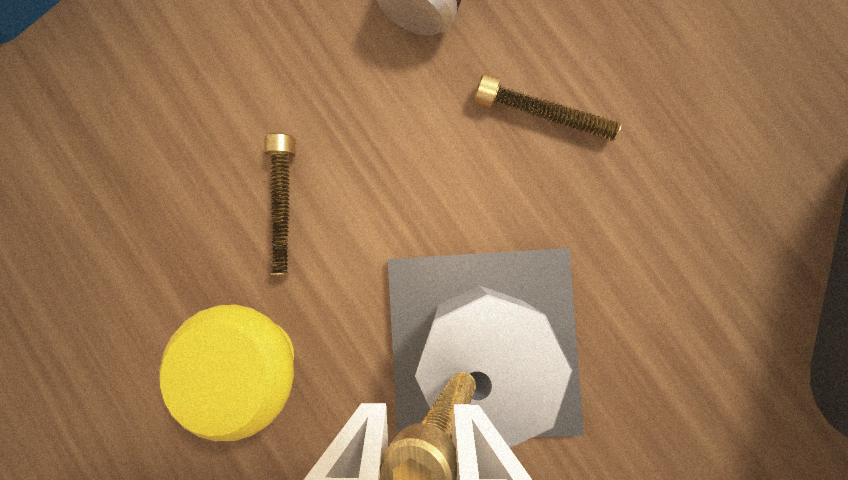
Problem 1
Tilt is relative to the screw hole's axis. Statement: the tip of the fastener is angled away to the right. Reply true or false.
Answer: true

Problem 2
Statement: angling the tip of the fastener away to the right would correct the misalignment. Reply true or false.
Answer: false

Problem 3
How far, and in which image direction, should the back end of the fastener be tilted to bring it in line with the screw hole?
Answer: 9° to the right

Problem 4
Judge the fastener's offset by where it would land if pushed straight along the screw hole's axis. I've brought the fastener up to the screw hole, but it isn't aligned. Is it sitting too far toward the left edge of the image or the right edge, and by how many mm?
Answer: The left edge, 3.2 mm

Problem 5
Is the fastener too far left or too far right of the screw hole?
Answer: left

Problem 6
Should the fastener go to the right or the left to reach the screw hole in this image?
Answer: The right

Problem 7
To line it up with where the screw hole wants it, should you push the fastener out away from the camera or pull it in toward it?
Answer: Push out

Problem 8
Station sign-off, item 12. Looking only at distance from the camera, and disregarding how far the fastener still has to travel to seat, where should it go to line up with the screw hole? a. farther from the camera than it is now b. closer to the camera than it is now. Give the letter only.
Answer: a

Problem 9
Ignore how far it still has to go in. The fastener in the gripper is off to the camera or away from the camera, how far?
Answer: To the camera, 1.1 mm.

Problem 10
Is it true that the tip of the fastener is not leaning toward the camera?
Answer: Yes
